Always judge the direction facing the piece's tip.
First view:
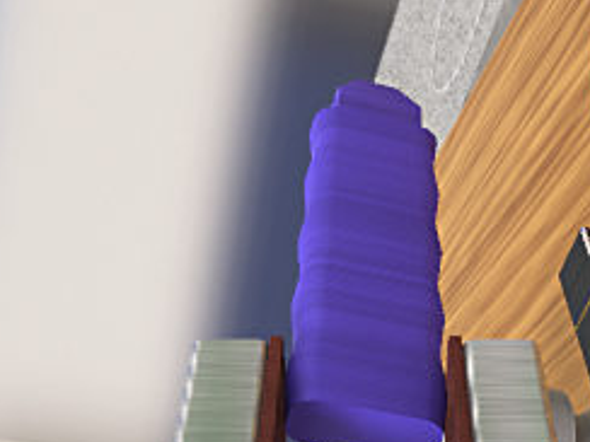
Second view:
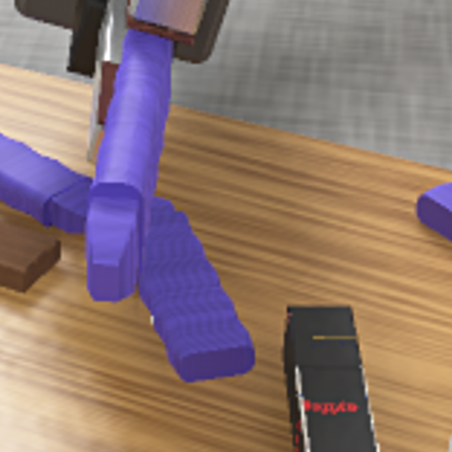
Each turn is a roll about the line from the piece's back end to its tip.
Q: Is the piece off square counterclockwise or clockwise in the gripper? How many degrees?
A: counterclockwise, 15°
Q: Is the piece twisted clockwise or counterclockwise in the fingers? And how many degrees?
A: counterclockwise, 15°
